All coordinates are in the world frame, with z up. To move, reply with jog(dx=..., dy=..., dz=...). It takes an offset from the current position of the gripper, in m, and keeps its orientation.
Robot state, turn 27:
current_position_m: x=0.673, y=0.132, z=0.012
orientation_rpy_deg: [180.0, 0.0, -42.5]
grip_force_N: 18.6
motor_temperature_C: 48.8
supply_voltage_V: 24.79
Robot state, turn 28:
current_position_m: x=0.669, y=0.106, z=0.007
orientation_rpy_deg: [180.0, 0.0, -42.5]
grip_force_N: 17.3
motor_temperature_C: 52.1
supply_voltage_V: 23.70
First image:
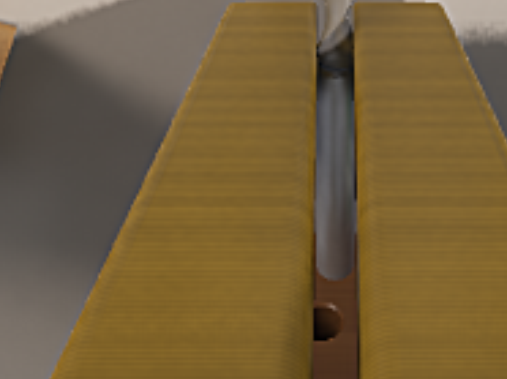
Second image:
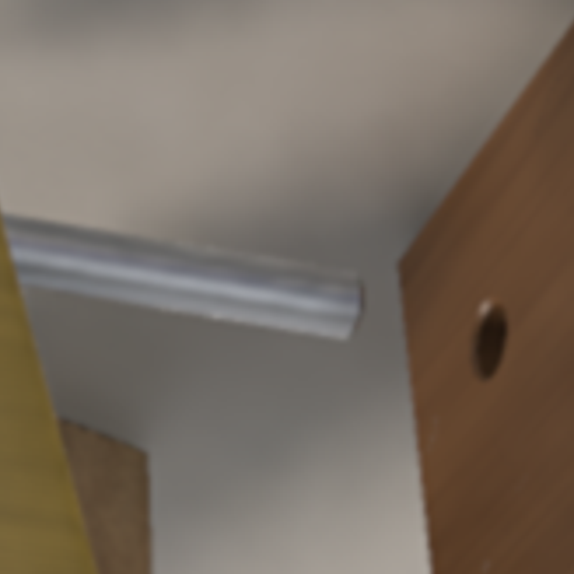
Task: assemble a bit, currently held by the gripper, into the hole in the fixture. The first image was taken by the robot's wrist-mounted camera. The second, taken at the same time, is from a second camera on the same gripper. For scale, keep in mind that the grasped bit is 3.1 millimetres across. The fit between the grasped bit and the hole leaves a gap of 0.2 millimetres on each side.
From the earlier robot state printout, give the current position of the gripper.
x=0.669, y=0.106, z=0.007

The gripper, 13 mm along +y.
jog(dx=0.000, dy=0.013, dz=0.000)

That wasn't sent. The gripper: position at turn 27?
x=0.673, y=0.132, z=0.012
